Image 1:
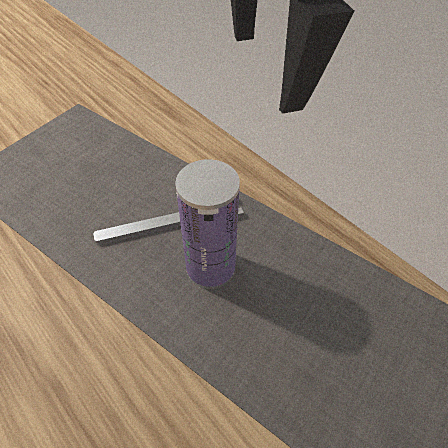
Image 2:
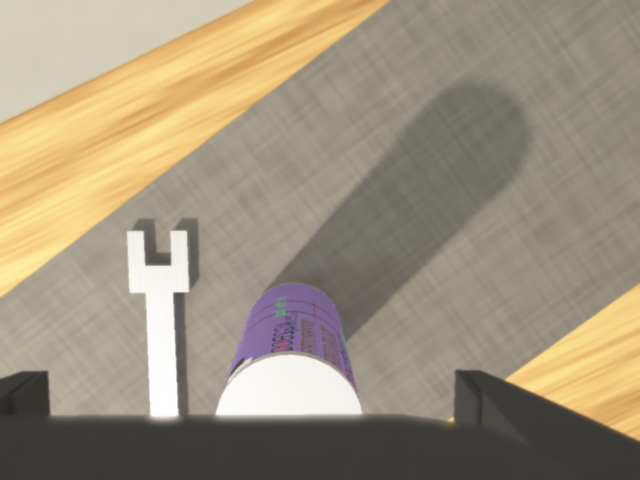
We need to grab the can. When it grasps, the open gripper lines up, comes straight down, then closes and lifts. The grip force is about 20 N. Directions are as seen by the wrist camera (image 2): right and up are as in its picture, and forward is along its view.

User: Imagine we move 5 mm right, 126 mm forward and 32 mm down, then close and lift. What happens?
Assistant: It's held firmly, and lifts cleanly.

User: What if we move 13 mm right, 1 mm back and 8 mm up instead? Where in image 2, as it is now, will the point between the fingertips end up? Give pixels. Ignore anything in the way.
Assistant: (315, 365)
